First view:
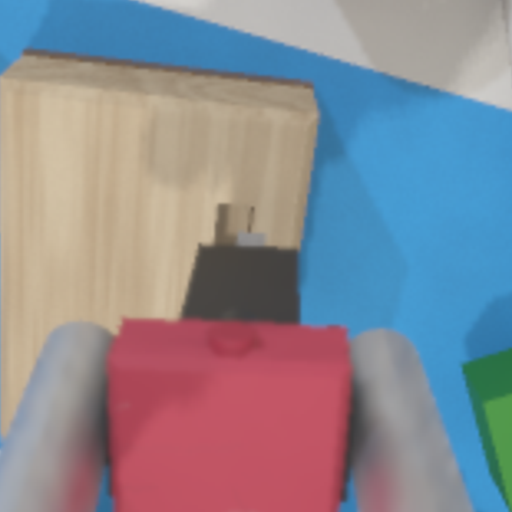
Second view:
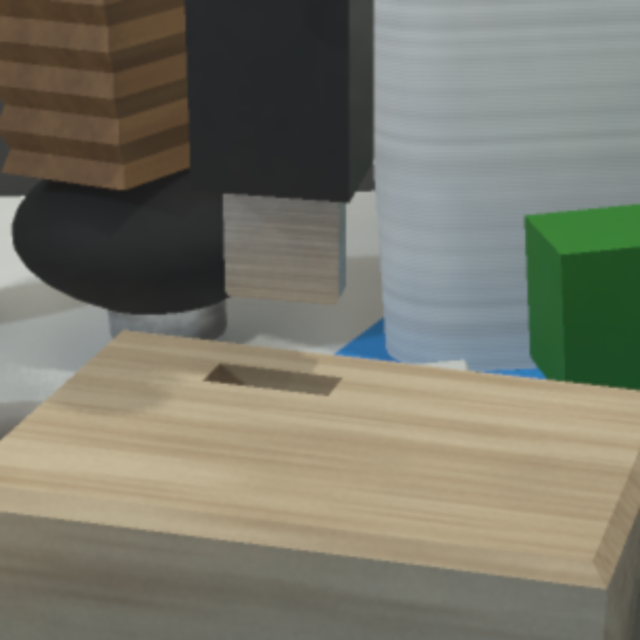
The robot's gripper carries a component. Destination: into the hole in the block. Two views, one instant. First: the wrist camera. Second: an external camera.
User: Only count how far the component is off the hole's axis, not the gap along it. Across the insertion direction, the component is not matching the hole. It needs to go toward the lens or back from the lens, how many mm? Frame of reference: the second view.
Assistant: Toward the lens, 3 mm.
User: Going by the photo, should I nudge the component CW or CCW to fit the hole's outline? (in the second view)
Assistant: Nudge it 5° CW.
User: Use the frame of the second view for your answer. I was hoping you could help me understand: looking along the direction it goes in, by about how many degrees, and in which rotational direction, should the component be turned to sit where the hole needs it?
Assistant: 5° clockwise
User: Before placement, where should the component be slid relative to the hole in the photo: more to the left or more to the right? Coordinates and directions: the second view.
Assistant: It should be slid more to the left.
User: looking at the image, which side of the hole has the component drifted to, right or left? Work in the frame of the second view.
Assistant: right
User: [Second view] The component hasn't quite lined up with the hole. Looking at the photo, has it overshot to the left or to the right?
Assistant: It has overshot to the right.
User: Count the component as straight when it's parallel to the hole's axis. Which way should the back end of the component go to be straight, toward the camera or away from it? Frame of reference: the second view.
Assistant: Away from the camera, by 3°.
